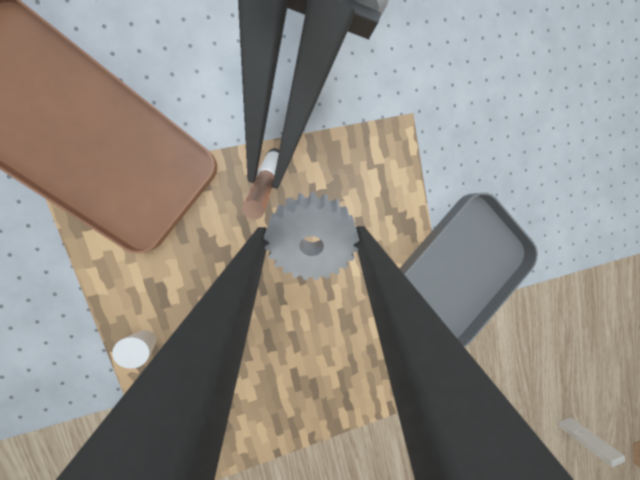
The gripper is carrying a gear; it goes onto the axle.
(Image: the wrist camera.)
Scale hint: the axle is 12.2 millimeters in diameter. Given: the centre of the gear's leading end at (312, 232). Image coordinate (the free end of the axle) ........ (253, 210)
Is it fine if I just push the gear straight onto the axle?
No. Move the gear 3.42 cm to the left and 0.09 cm toward the viewer. Then guide it straight on.
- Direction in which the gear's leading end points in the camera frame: [-0.01, -0.57, 0.82]
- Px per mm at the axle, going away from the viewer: 1.5
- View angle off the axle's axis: 31°
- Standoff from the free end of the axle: 1.03 cm
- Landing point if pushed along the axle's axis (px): (311, 223)
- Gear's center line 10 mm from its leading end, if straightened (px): (312, 243)
